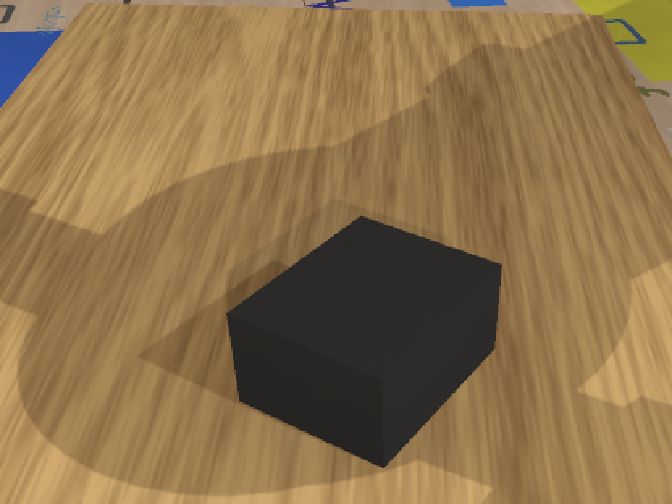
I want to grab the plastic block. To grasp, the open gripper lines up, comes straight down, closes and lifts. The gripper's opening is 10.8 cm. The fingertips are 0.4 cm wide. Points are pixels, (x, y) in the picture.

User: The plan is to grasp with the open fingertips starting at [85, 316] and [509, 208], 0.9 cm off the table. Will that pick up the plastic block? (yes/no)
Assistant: no
